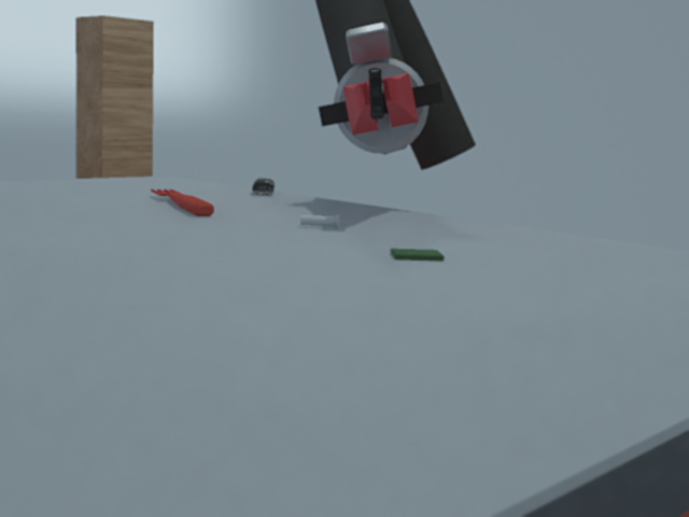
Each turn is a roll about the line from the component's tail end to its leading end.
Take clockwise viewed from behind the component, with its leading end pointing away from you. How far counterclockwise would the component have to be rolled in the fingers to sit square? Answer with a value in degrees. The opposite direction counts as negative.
-8
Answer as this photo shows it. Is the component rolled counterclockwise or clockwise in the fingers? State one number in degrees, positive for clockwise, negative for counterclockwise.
8
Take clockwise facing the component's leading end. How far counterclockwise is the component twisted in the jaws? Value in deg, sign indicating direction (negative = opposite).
-8
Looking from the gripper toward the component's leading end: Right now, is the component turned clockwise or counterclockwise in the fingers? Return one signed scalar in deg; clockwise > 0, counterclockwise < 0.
-8
